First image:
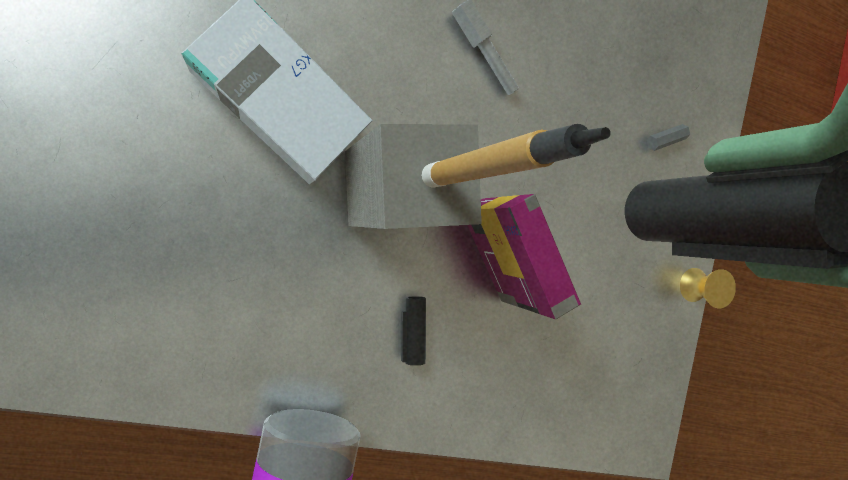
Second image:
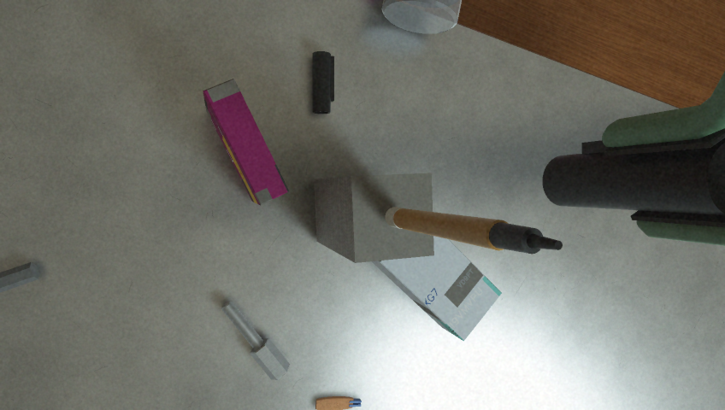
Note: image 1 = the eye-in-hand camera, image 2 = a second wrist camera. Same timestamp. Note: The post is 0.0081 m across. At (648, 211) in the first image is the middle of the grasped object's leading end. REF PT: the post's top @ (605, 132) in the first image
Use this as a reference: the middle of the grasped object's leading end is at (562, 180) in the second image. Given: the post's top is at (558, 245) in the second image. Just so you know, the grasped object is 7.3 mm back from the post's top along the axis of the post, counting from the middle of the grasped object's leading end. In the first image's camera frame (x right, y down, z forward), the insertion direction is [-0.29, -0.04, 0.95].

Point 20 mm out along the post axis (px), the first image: (675, 115)
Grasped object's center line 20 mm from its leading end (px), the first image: (731, 209)
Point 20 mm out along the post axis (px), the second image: (622, 256)
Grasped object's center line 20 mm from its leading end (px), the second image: (634, 179)
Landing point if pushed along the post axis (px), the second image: (542, 181)
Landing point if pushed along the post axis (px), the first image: (625, 211)
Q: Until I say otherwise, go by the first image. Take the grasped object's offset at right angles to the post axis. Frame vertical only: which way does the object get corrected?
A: Toward the top
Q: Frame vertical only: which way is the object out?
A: Toward the bottom
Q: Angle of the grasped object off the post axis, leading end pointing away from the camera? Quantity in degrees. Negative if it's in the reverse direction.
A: 0
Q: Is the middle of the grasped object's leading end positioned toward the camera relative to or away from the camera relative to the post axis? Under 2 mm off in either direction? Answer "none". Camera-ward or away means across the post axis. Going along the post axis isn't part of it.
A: Away
